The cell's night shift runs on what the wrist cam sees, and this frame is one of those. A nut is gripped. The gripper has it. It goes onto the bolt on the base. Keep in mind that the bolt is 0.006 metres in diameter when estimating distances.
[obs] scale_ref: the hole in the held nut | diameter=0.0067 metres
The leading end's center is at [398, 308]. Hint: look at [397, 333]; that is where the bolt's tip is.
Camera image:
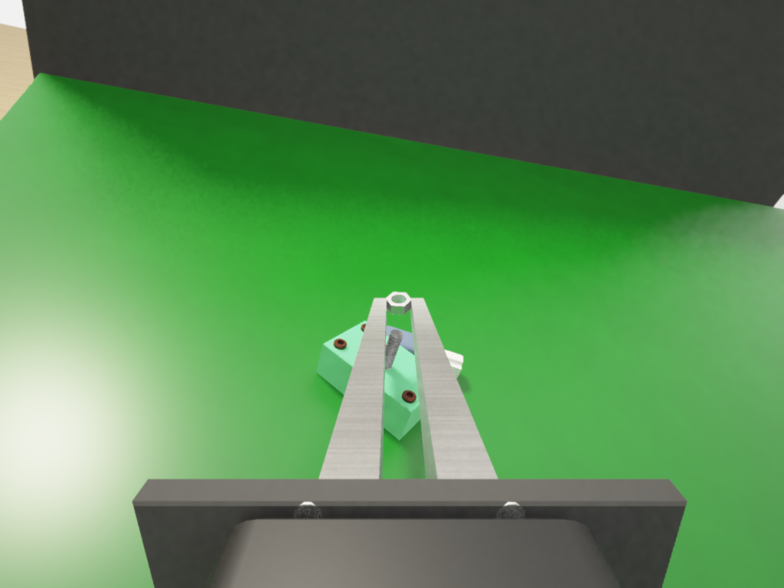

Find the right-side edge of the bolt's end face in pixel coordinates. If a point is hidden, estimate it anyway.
[403, 335]
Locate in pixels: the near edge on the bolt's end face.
[395, 337]
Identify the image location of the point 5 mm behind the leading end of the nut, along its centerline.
[398, 299]
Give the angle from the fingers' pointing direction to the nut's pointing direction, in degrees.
73
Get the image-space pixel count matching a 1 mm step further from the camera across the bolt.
1.4
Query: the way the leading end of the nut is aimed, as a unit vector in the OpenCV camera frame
[0.00, 0.80, 0.59]
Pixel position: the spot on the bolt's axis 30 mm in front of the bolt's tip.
[418, 276]
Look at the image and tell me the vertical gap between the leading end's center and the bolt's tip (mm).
8
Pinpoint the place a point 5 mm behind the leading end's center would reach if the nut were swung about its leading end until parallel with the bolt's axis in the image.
[401, 299]
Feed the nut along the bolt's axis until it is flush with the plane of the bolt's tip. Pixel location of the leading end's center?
[393, 323]
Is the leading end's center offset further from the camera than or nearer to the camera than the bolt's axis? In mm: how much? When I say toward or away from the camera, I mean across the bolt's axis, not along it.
6 mm further
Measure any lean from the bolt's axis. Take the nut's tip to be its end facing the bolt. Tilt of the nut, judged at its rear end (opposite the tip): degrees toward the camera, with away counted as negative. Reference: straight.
7°
